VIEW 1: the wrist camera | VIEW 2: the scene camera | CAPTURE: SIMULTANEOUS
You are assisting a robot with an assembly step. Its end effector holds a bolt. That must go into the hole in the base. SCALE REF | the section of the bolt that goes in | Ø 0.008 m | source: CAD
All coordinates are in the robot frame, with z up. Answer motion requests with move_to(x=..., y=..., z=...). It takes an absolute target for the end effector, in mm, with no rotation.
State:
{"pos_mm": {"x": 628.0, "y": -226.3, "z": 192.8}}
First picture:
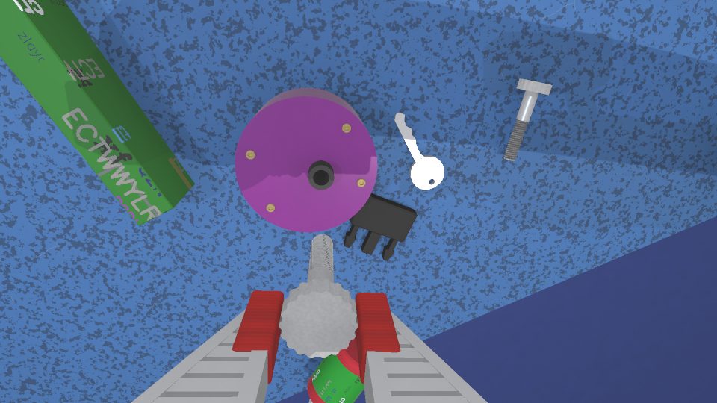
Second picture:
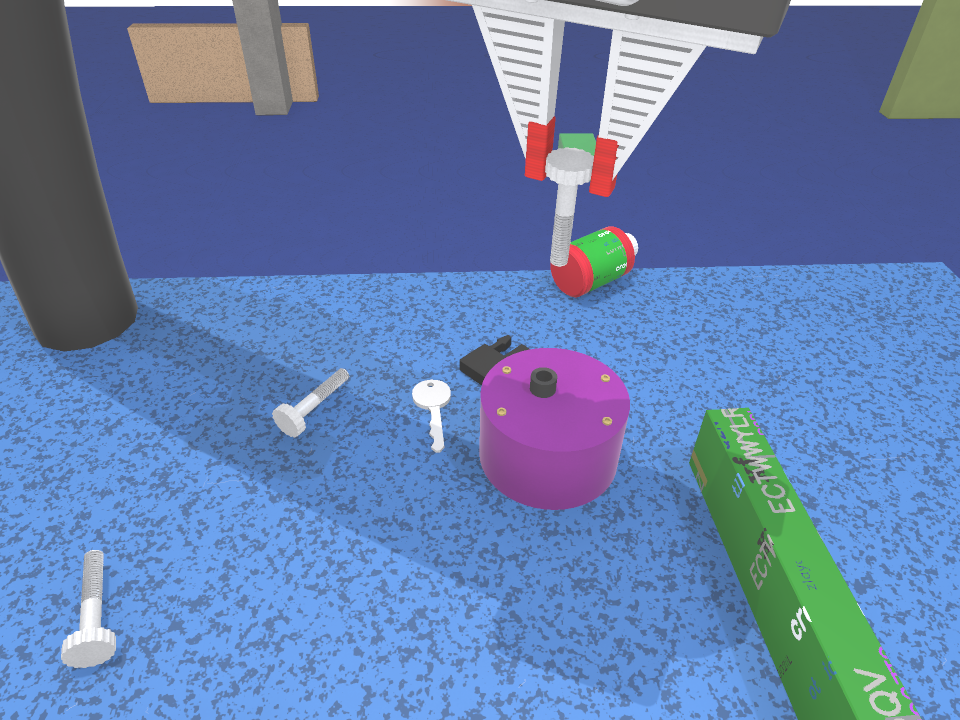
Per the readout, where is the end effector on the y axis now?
-226.3 mm

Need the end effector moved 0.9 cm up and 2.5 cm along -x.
move_to(x=603.0, y=-226.3, z=201.8)
